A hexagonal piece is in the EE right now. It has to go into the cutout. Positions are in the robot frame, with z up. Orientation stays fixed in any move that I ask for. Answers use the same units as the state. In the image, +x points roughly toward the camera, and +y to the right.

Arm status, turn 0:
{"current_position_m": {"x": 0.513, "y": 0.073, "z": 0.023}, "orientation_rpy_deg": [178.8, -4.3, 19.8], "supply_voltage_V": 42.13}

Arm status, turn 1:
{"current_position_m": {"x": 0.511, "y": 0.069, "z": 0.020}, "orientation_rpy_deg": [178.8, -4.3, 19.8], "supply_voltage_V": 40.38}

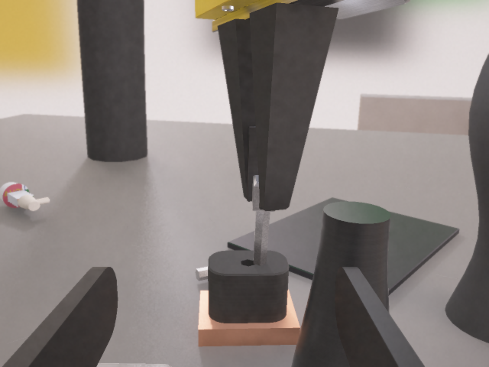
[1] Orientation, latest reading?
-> [178.8, -4.3, 19.8]

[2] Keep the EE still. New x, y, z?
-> {"x": 0.511, "y": 0.069, "z": 0.020}
